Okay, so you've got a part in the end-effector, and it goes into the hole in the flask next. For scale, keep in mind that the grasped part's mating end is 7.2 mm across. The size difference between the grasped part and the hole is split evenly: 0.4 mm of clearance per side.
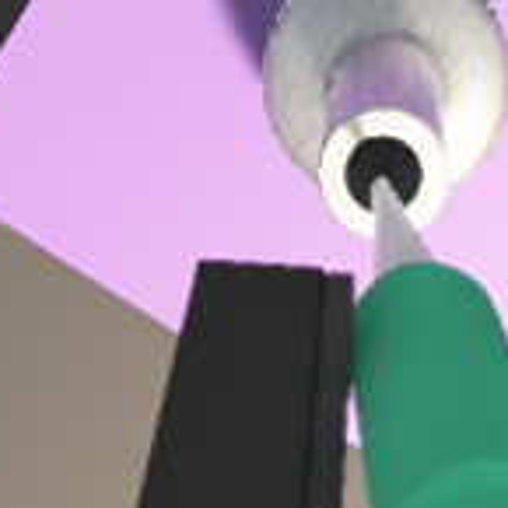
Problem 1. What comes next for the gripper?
Tilt the part's back end 4 deg left, pivoting on its tip. Then push it straight in.

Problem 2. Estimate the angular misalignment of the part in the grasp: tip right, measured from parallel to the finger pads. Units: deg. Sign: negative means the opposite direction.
-4

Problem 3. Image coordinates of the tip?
(381, 184)

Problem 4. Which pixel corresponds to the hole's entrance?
(383, 174)

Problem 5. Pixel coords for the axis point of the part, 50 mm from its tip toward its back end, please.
(429, 358)

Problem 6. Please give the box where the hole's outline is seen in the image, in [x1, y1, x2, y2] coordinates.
[343, 134, 423, 215]

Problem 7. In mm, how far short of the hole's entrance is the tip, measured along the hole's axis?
Unclear from nearly end-on: roughly 0 to 7 mm. A side view would settle it.

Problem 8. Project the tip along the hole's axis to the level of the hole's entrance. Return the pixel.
(381, 176)

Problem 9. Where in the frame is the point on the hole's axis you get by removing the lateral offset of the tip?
(383, 183)
